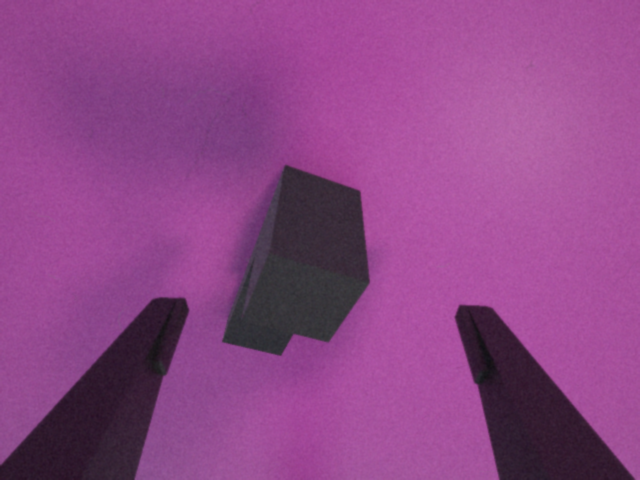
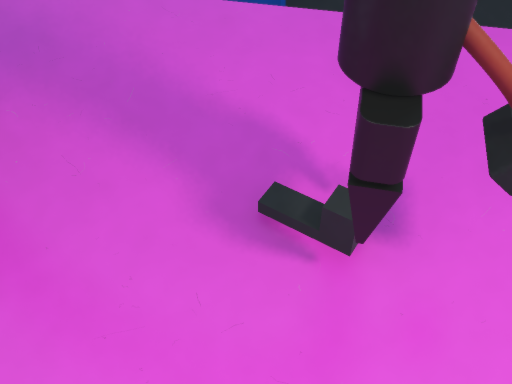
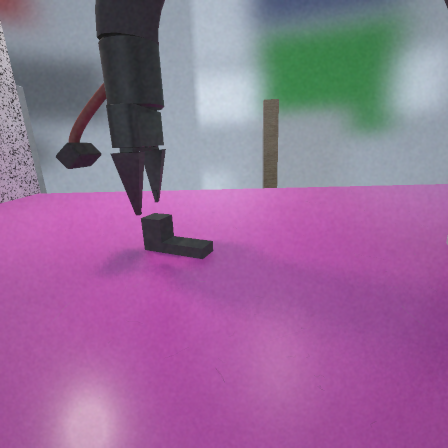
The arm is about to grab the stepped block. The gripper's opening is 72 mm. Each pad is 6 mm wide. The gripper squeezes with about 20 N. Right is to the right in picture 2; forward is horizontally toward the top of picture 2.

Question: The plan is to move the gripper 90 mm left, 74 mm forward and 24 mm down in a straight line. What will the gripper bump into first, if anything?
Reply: Nothing
